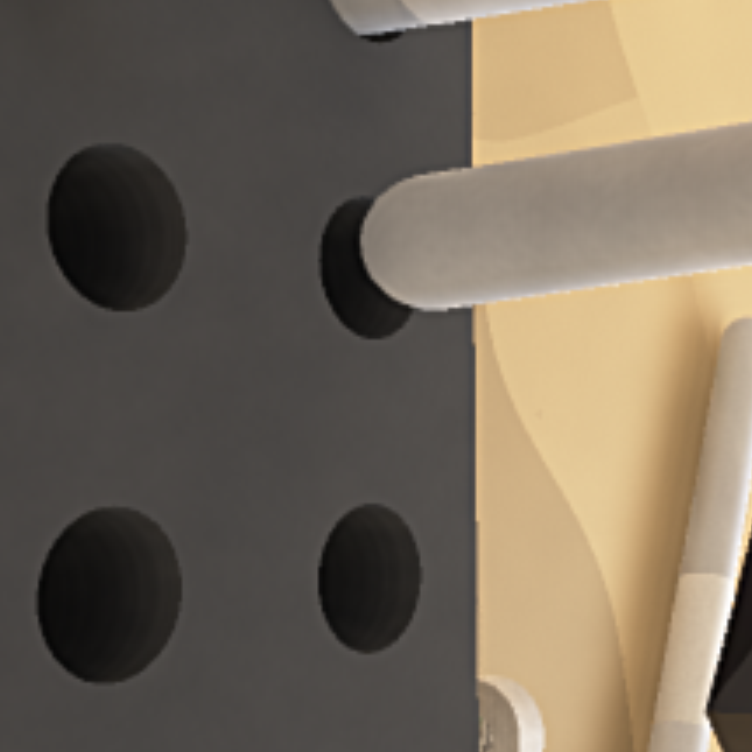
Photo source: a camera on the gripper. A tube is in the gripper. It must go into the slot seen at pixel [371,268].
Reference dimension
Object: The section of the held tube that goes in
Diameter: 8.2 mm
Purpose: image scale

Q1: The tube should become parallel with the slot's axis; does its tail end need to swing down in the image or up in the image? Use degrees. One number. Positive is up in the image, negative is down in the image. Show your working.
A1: Tip at (378, 250)
20 mm back along its center line: (671, 205)
If it were straight, that would be at (671, 213)
The difference has a component of 8.2 px up in the image
At about 17.26 px/mm, that's 8.2 / 17.26 = 0.5 mm
Its tail end leans asin(0.5 / 20) = 1° that way, so its tip points down in the image
So: -1

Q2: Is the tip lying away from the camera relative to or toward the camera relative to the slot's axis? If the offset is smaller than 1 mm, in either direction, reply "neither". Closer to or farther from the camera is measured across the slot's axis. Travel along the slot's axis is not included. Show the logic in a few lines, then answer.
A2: Tip at (378, 250), slot at (371, 268)
Gap along the axis ≈ 8.6 mm
Pushed straight in, it lands at (260, 265)
Its miss has a component of 108.7 px toward the camera
Scale that way ≈ 11.1 px/mm
Offset = 108.7 / 11.1 = 9.8 mm
So: toward

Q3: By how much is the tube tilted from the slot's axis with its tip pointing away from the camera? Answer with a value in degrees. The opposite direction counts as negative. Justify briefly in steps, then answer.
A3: If it were straight, the tube would be seen about 51° from end-on
It's seen about 52° from end-on
Its tail end leans 52 - 51 = 1° away from the camera, so its tip points toward the camera
So: -1
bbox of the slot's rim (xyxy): [319, 196, 418, 339]
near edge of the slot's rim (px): (320, 274)
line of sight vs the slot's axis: 51°
